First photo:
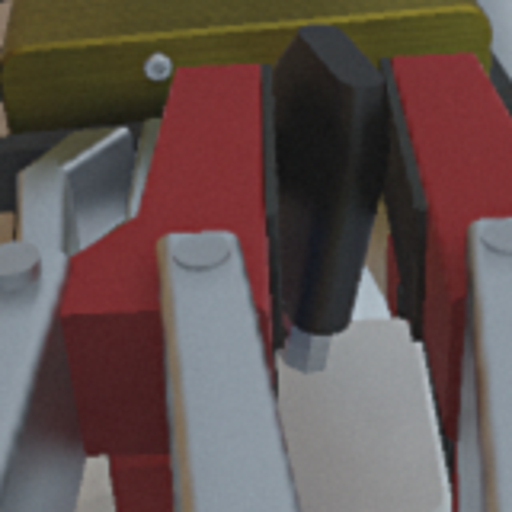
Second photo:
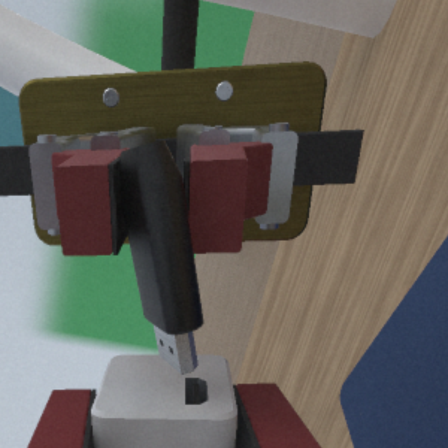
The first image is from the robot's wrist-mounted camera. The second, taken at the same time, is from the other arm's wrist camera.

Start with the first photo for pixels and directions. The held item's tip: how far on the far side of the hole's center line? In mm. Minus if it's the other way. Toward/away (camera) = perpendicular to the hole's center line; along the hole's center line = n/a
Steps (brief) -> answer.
The first photo: leading end at (285, 336), hole at (259, 381)
The second photo: leading end at (179, 362), hole at (196, 390)
Let g be the gap along the axis, d the offset away from the first photo's camera, and s the offset to the right in the first photo
s ≈ 3.7 mm
In the first photo it looks 5.4 mm out along the axis: 0.71 g + 0.71 d - 0.01 s = 5.4
In the second photo it looks 5.8 mm out along the axis: 0.91 g - 0.41 d - 0.02 s = 5.8
Solving: g = 6.8 mm, d = 0.8 mm
So: 0.8
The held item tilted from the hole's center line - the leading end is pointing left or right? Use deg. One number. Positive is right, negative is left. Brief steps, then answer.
Leading end at (285, 336)
30 mm back along its center line: (323, 140)
If it were straight, that would be at (275, 138)
The difference has a component of 47.5 px right
At about 8.89 px/mm, that's 47.5 / 8.89 = 5.3 mm
Its tail end leans asin(5.3 / 30) = 10° that way, so its leading end points left
So: -10
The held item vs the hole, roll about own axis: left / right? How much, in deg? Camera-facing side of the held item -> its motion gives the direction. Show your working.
Across its leading end, its midline runs from (269, 339) to (301, 333)
Matched to the hole, that would run from (268, 334) to (303, 337)
So it's rolled about 21° right
So: 21° right
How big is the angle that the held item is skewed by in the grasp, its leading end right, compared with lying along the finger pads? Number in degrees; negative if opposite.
-10
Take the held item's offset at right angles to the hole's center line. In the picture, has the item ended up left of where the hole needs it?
No
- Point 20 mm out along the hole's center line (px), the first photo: (251, 261)
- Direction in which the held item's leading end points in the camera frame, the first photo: [-0.13, 0.82, 0.55]
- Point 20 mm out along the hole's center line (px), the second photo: (199, 299)
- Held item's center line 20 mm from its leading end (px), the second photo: (162, 267)
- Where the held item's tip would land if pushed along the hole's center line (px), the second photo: (179, 392)
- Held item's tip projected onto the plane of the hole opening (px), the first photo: (287, 375)
